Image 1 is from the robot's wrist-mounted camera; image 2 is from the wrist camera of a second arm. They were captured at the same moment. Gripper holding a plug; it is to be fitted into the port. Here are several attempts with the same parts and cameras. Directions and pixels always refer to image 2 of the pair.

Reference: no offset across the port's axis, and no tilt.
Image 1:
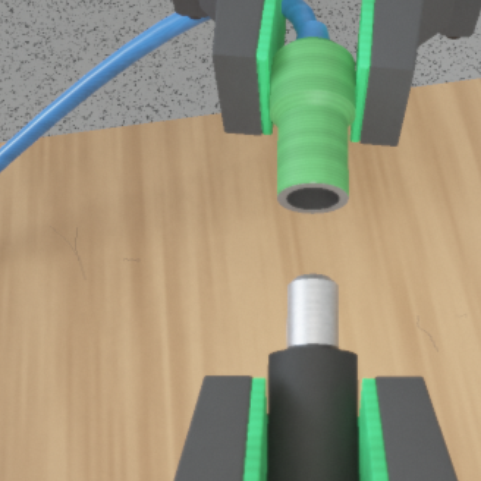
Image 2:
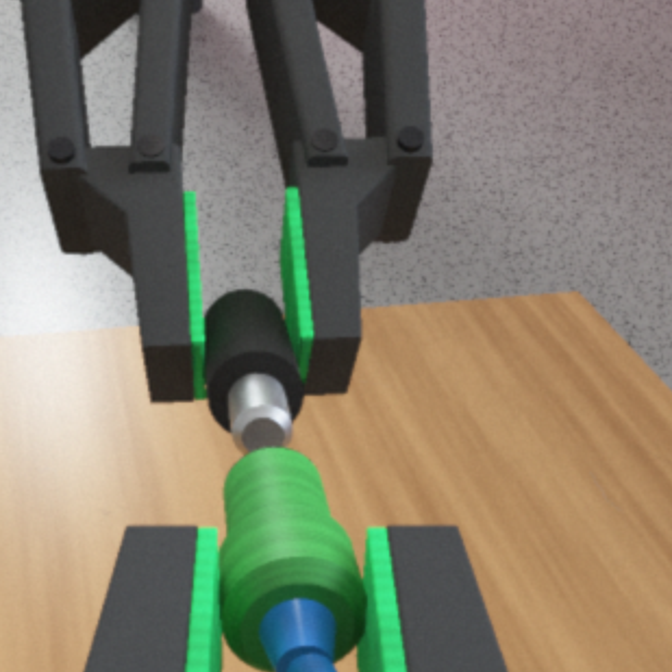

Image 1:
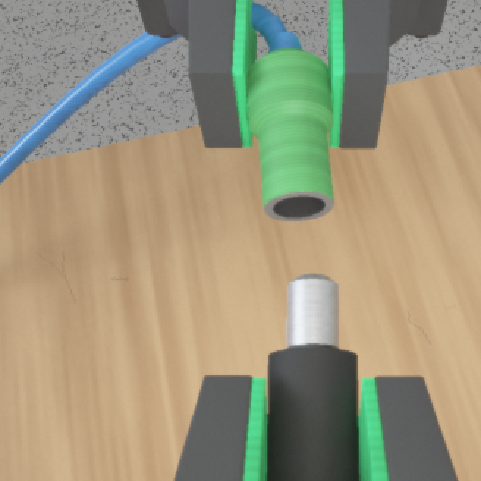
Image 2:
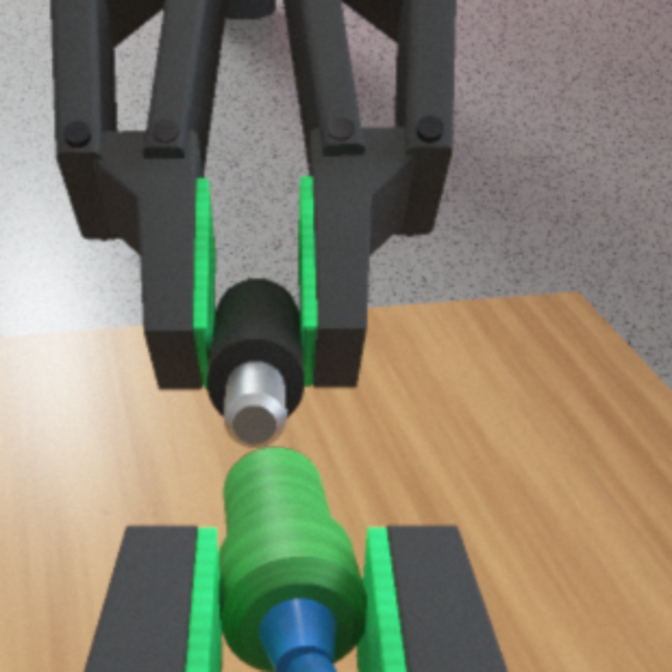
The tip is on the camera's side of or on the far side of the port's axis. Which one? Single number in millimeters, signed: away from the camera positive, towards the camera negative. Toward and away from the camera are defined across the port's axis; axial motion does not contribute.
-2.4
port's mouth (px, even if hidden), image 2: (272, 490)
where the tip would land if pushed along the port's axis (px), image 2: (263, 476)
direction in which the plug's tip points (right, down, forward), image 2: [0.00, 0.49, -0.87]

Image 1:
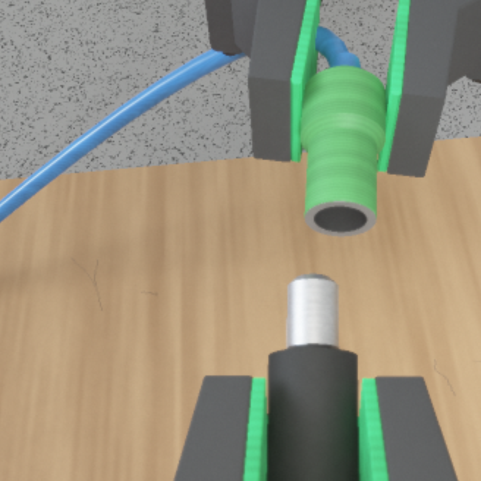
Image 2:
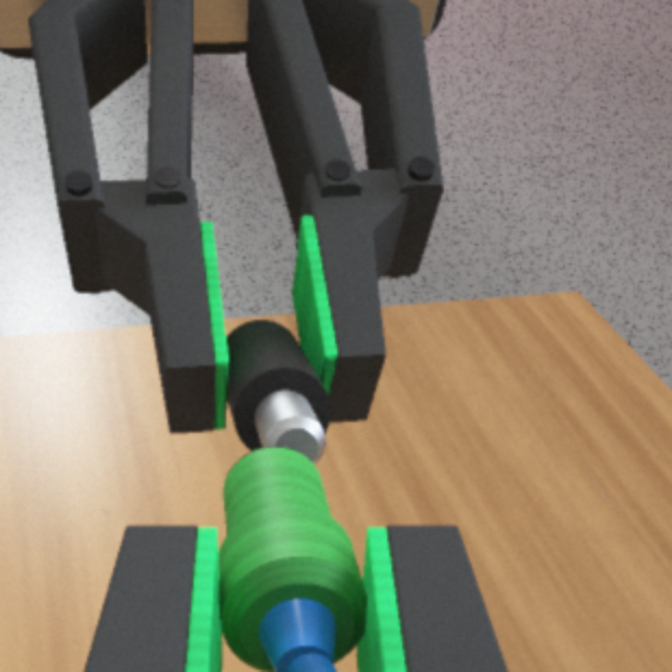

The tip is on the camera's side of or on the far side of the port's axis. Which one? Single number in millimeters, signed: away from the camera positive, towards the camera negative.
1.2
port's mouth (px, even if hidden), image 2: (272, 490)
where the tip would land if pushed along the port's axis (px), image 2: (306, 490)
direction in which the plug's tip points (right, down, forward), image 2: [0.13, 0.40, -0.91]

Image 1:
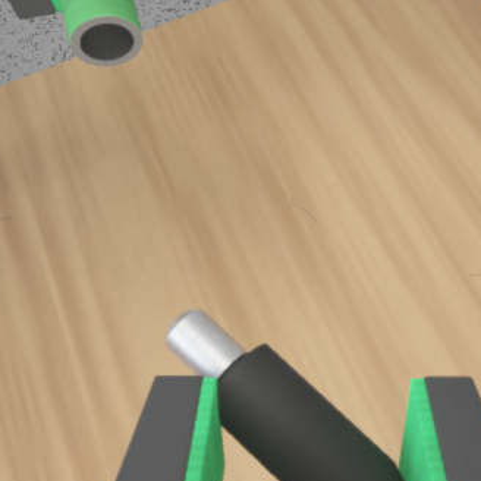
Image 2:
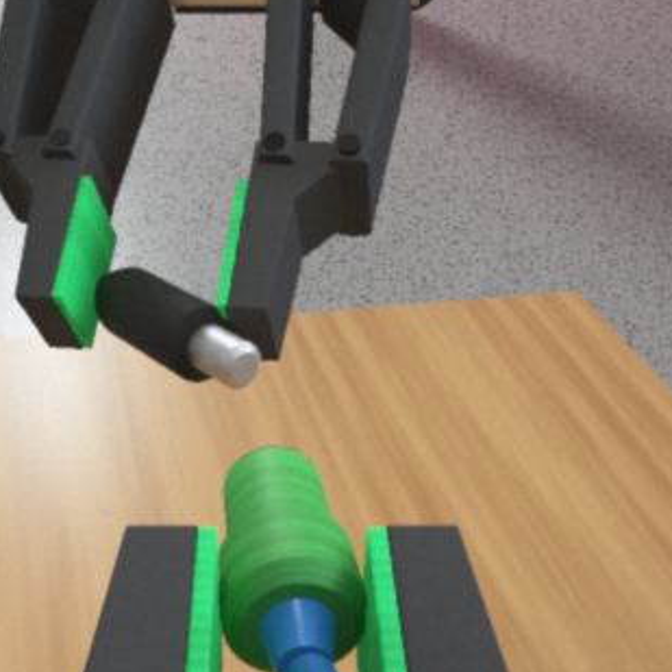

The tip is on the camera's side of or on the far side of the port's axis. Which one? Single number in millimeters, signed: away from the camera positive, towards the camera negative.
5.8
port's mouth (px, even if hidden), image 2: (272, 490)
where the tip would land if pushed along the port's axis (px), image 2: (271, 527)
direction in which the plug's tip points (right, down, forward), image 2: [0.60, 0.41, -0.69]
